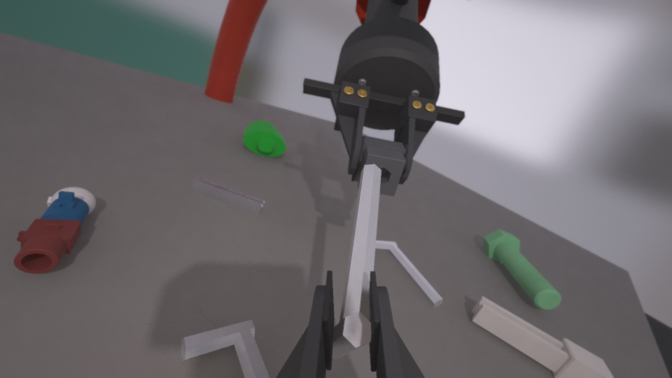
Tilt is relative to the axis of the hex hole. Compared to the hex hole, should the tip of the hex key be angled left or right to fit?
Left.
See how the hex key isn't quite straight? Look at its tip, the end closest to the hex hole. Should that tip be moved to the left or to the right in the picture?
Left
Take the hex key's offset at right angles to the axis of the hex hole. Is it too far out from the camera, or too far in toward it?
Too far in toward the camera, 10 mm.
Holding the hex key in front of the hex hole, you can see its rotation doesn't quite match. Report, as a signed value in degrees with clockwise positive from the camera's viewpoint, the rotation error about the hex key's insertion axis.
+5 degrees
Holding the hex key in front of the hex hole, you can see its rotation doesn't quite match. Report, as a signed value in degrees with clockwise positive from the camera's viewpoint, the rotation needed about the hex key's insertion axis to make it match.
-5 degrees
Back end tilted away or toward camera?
away
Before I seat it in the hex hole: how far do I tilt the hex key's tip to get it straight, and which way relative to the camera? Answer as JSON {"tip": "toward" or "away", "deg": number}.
{"tip": "away", "deg": 18}
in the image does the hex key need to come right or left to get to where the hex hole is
right
